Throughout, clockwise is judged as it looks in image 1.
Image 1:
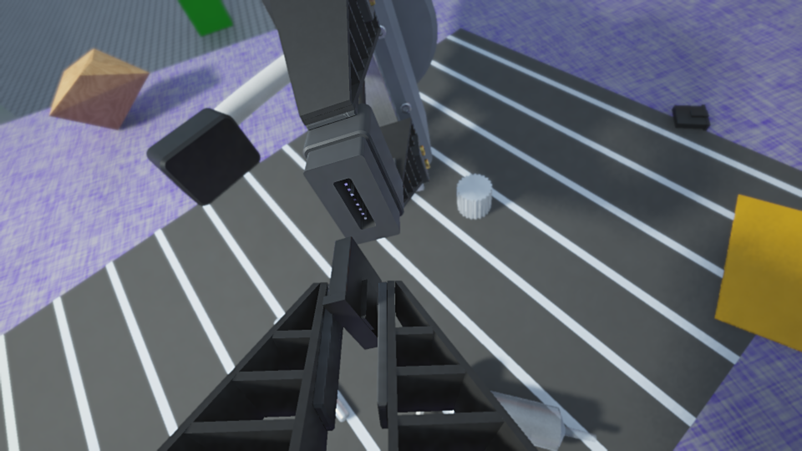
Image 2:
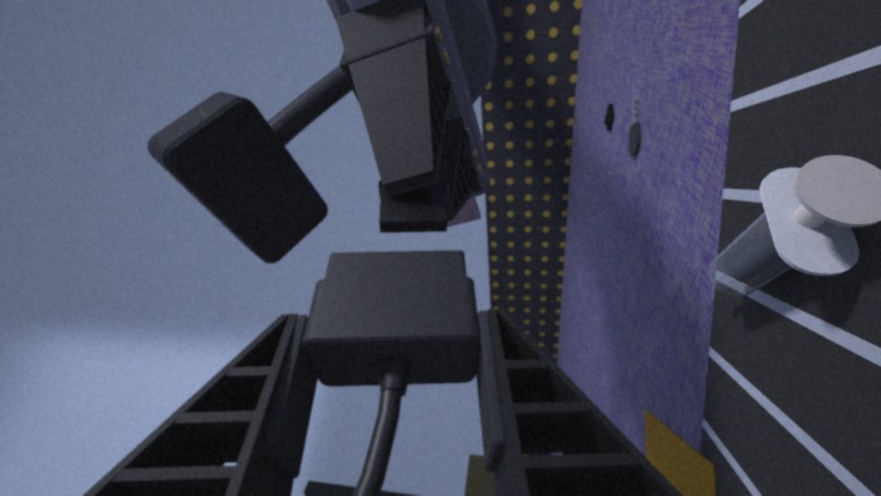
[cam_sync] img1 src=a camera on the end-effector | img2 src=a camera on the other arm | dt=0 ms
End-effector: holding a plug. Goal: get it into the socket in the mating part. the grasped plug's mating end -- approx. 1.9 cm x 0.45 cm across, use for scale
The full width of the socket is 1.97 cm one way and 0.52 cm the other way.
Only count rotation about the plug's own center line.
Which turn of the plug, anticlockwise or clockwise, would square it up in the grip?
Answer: Clockwise

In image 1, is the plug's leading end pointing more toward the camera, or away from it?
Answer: Away
